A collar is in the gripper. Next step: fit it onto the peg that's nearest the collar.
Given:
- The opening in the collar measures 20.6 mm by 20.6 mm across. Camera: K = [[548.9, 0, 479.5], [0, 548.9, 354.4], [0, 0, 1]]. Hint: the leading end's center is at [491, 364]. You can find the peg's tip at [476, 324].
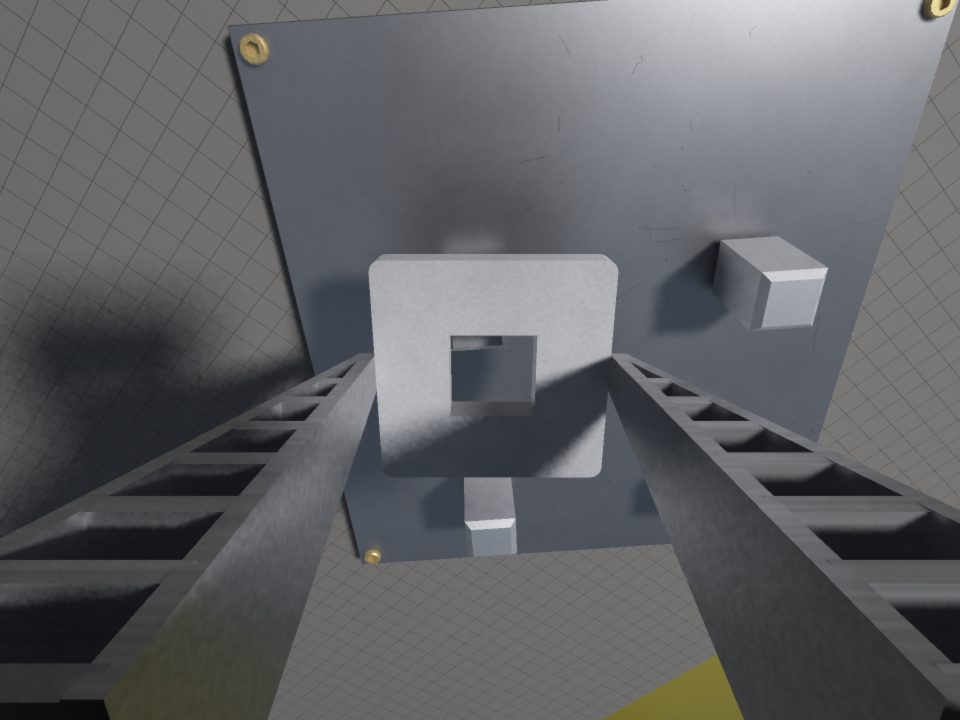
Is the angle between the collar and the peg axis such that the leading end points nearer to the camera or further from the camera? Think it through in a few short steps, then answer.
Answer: Leading end at [491, 364]
10 mm back along its center line: [492, 379]
If it were straight, that would be at [494, 386]
The difference has a component of 6.3 px nearer to the camera
At about 3.55 px/mm, that's 6.3 / 3.55 = 1.8 mm
Its back end leans asin(1.8 / 10) = 10° that way, so its leading end points further from the camera
Answer: further
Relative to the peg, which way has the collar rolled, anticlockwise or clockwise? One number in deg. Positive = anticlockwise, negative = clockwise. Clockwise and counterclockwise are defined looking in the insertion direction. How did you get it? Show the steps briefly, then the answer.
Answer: Across its leading end, its midline runs from [381, 364] to [601, 364]
Matched to the peg, that would run from [382, 370] to [602, 357]
So it's rolled about 4° clockwise
Answer: -4
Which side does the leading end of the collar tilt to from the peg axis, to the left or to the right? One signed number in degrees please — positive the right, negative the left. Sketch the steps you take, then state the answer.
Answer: Leading end at [491, 364]
10 mm back along its center line: [492, 379]
If it were straight, that would be at [494, 386]
The difference has a component of 0.8 px to the left
At about 4.24 px/mm, that's 0.8 / 4.24 = 0.2 mm
Its back end leans asin(0.2 / 10) = 1° that way, so its leading end points to the right
Answer: 1
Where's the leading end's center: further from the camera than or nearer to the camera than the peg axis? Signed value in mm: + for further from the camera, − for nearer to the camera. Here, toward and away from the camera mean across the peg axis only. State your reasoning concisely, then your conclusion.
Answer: Leading end at [491, 364], peg at [476, 324]
Gap along the axis ≈ 11.7 mm
Pushed straight on, it lands at [489, 341]
Its miss has a component of 18.0 px further from the camera
Scale that way ≈ 3.29 px/mm
Offset = 18.0 / 3.29 = 5.5 mm
Answer: 5.5
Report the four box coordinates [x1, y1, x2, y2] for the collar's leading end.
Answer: [374, 253, 610, 460]
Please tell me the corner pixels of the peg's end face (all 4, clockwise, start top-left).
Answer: [449, 303], [500, 300], [502, 344], [453, 348]
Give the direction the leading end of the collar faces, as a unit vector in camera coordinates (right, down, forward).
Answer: [0.00, -0.34, 0.94]
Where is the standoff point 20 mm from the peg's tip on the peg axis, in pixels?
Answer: [478, 363]
